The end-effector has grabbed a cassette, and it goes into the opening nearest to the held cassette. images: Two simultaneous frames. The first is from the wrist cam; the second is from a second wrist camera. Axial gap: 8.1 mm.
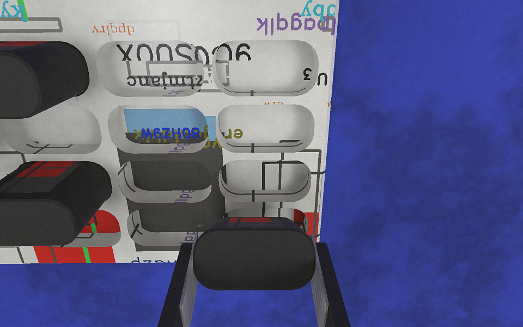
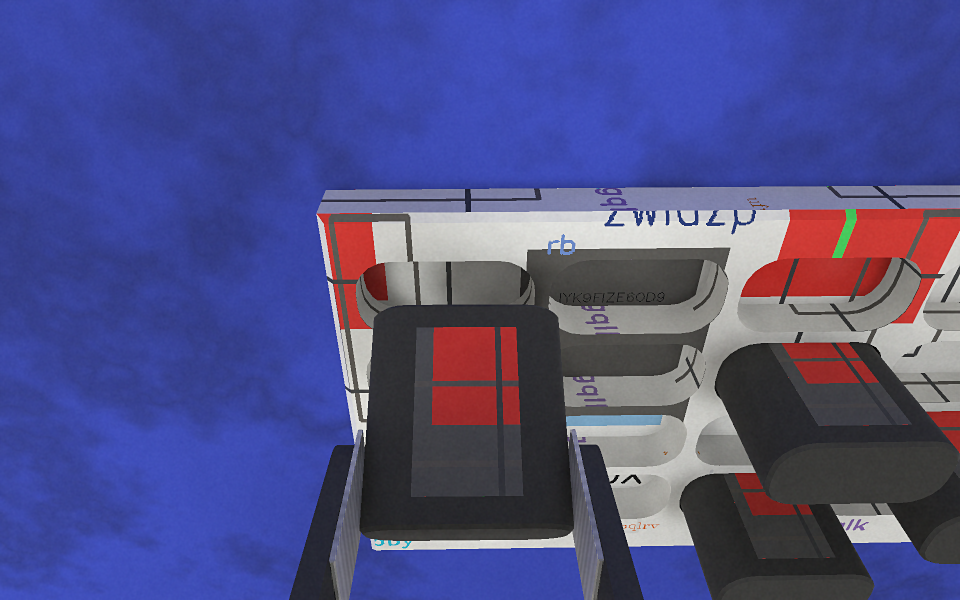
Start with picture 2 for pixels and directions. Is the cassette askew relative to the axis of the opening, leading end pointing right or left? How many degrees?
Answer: left, 1 degree

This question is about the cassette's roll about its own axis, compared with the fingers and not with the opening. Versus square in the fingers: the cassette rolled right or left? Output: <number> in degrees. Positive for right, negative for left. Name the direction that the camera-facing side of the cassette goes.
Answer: 0

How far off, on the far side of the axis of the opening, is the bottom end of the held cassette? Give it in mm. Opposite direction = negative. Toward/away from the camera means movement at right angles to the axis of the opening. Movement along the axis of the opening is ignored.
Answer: 0

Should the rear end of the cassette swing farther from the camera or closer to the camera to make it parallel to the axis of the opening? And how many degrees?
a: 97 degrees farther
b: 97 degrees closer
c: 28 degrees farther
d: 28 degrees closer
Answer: d

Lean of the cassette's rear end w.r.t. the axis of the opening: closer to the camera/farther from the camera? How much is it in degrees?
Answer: farther, 28 degrees
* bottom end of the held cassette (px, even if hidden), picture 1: (254, 238)
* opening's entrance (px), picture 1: (264, 227)
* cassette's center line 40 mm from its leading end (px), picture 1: (254, 259)
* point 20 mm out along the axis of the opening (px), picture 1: (265, 257)
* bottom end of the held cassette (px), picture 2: (466, 323)
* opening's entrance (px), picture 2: (445, 300)
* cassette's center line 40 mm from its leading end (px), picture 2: (467, 533)
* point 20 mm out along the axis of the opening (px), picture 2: (443, 362)
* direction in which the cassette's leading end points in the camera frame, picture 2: [-0.01, -0.90, 0.45]
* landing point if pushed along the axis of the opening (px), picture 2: (466, 299)
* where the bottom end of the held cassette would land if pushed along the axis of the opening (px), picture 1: (254, 227)
